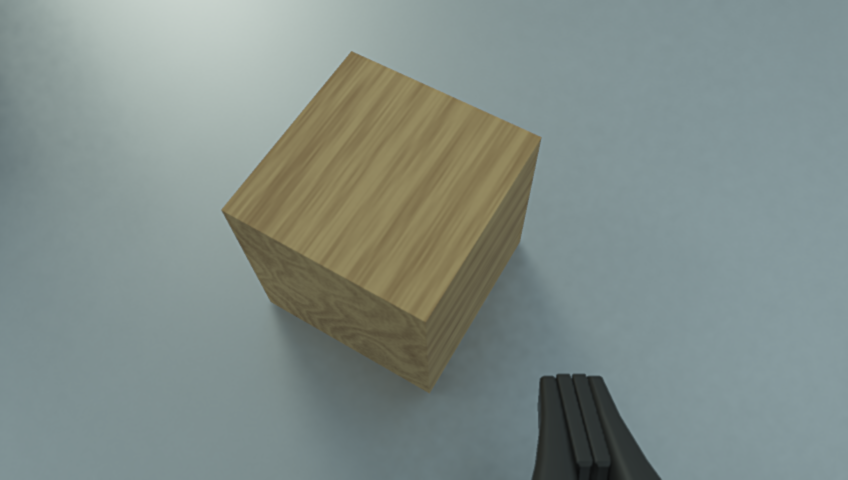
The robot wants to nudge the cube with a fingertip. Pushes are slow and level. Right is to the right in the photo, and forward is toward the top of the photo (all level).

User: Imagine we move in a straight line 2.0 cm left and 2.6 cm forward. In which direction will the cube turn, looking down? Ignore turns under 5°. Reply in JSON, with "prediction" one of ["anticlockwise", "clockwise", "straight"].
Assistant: {"prediction": "straight"}

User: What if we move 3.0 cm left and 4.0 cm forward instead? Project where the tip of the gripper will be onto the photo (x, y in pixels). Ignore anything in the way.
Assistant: (389, 180)
